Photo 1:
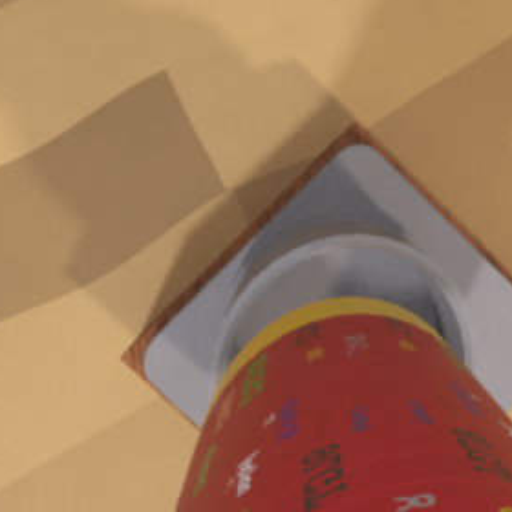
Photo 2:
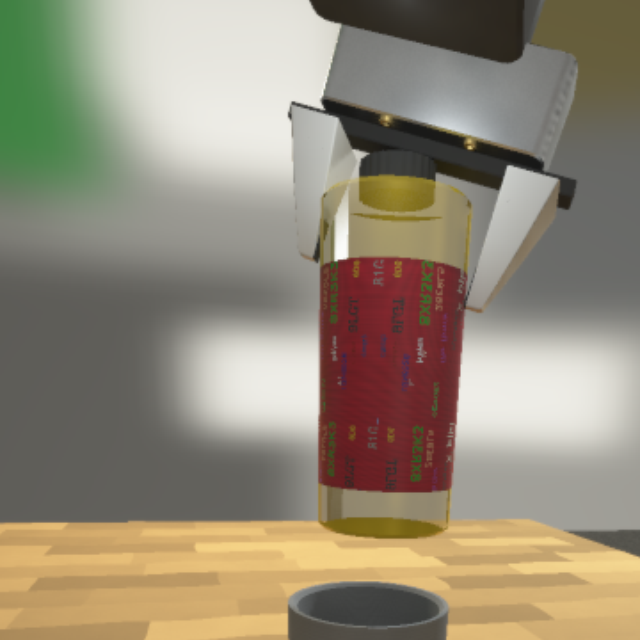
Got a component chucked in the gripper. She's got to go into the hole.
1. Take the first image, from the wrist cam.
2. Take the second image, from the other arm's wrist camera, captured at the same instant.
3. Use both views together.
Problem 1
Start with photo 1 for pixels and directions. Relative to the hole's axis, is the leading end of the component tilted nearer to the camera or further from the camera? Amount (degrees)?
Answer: 0.0°
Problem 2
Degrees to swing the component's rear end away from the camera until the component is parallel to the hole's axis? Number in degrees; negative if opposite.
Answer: 0.0
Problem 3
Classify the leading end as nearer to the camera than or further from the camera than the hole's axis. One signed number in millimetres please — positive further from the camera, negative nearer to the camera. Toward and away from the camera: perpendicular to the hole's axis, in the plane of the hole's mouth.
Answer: 0
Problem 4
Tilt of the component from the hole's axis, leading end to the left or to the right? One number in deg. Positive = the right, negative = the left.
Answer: 0.0
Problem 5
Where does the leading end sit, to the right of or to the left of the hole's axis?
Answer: Left
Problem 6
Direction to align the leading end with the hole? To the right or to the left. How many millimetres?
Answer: Right, 5 mm
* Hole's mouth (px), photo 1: x=350, y=372
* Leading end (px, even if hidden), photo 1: x=341, y=431
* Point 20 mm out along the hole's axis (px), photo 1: x=357, y=396
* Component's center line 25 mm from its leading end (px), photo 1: x=352, y=483
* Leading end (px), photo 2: x=383, y=526
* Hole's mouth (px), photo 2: x=368, y=601
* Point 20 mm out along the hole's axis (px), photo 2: x=370, y=560
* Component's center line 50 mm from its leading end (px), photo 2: x=387, y=412
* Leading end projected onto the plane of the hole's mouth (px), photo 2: x=380, y=601
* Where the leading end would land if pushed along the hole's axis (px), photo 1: x=331, y=380
